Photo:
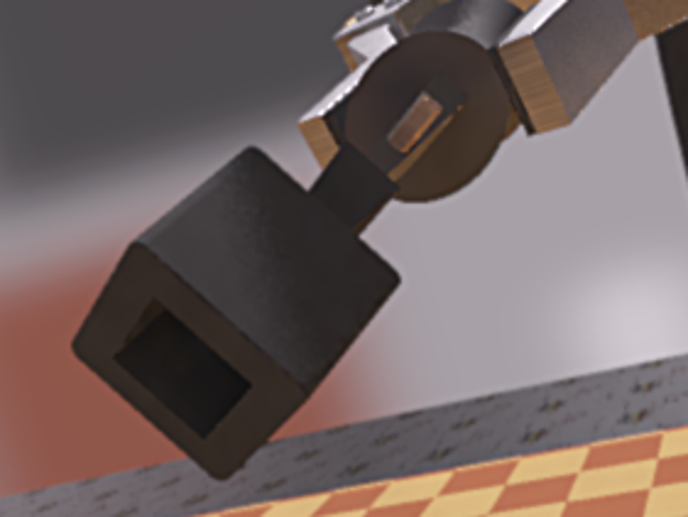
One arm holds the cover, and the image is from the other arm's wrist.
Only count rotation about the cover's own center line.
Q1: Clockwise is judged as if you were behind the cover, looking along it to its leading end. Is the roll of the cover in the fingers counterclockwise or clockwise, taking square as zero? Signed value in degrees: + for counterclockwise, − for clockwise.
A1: -26

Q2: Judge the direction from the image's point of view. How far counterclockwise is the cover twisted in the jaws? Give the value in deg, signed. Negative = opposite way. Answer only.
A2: 26
